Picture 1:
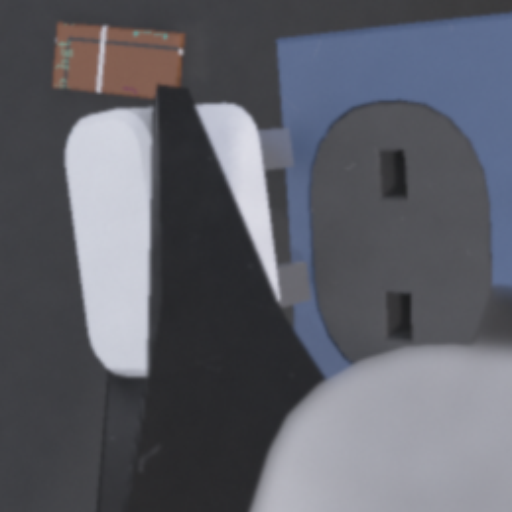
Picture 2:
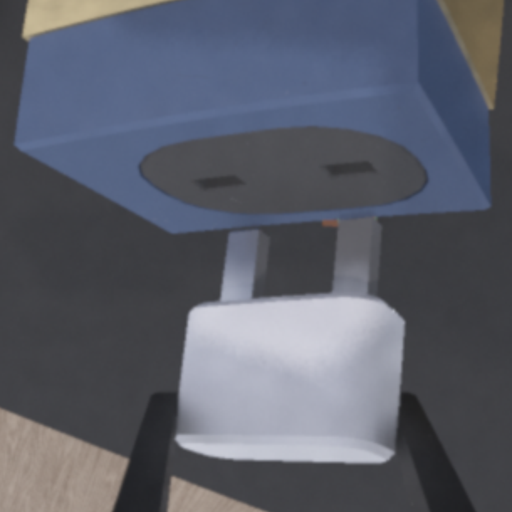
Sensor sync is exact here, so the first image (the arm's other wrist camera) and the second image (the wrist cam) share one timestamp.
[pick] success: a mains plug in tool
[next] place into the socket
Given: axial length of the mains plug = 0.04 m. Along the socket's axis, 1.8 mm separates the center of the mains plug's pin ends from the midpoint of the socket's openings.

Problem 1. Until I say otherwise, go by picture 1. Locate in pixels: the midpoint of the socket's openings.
(395, 245)

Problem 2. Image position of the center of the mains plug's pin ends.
(292, 214)

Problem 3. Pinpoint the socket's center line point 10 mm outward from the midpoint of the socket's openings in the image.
(353, 255)

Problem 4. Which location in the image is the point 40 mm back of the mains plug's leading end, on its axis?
(115, 246)

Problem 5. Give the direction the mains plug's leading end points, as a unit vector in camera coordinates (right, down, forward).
[0.74, -0.12, 0.66]

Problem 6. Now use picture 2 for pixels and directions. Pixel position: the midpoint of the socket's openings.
(282, 176)

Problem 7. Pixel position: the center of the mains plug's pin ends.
(303, 226)

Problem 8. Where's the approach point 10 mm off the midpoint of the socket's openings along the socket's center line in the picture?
(280, 237)

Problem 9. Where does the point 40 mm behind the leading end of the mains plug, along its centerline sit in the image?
(281, 451)

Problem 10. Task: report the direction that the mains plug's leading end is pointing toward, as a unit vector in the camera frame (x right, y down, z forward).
[0.11, -0.98, 0.19]

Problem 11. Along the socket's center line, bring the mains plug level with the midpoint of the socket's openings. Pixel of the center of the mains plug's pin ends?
(303, 216)

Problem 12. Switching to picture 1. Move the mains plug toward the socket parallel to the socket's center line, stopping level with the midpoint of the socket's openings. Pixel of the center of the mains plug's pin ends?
(300, 213)

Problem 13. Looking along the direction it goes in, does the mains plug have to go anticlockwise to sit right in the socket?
No

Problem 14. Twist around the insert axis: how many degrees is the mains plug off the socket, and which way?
6°, counterclockwise

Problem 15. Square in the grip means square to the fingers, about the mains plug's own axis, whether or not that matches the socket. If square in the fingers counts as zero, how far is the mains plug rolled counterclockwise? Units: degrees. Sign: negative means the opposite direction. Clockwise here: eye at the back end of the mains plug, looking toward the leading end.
+31

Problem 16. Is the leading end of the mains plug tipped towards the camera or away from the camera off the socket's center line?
away

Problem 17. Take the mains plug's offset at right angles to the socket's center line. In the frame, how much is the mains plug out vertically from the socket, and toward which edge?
8.0 mm, toward the top edge

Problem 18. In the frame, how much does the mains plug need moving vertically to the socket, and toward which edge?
8.0 mm, toward the bottom edge

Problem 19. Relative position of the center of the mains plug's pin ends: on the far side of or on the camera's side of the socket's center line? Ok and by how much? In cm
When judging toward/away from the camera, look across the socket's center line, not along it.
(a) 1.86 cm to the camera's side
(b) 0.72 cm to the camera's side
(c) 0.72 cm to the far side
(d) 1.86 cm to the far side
d

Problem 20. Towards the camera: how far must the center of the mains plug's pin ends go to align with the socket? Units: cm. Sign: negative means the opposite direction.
+1.86

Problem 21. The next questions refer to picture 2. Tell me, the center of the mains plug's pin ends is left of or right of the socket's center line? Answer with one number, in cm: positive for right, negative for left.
+0.37
